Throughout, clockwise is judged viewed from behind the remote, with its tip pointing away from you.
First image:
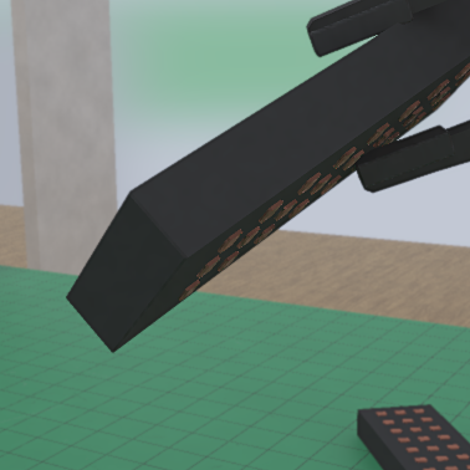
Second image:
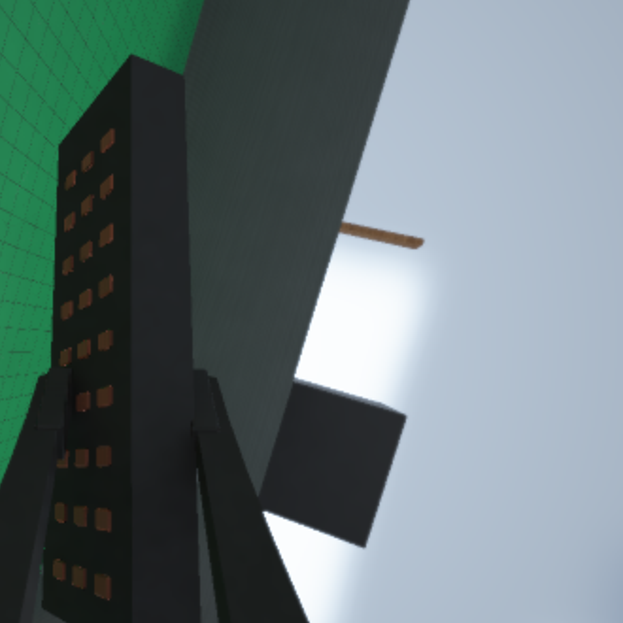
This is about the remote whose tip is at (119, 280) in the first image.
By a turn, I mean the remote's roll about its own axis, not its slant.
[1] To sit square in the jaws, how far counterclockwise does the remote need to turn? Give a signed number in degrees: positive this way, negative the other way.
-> +30
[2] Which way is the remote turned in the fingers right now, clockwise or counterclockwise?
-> Clockwise
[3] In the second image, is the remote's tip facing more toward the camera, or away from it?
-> Away
